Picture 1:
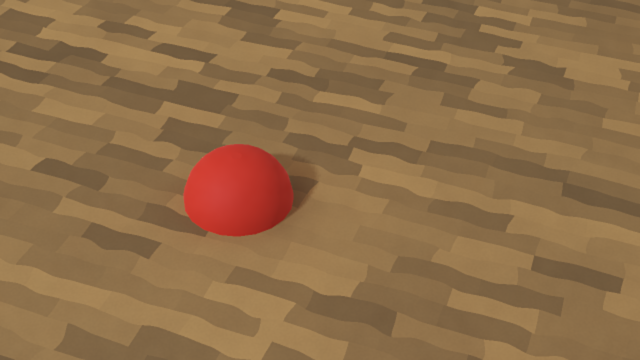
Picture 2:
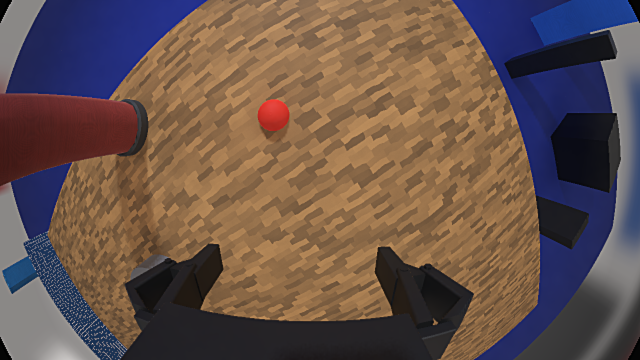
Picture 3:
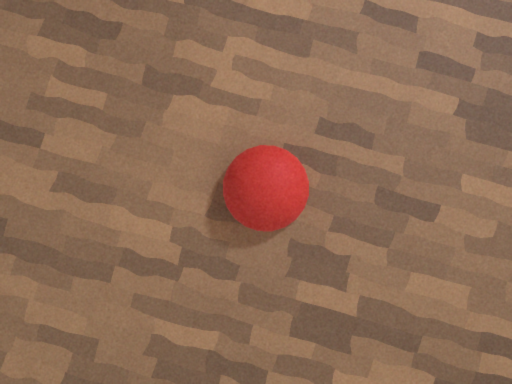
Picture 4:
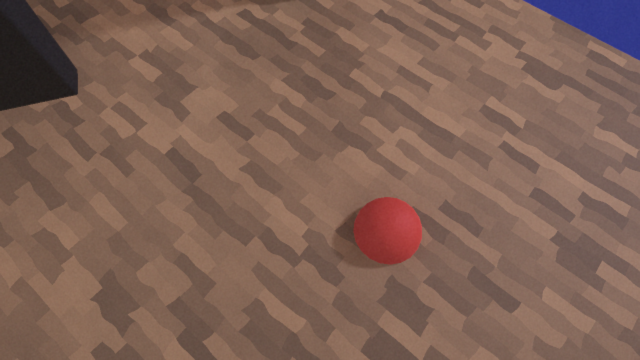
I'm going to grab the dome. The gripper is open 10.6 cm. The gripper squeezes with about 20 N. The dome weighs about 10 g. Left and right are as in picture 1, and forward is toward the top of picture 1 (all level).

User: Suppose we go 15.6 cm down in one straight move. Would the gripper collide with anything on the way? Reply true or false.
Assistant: true
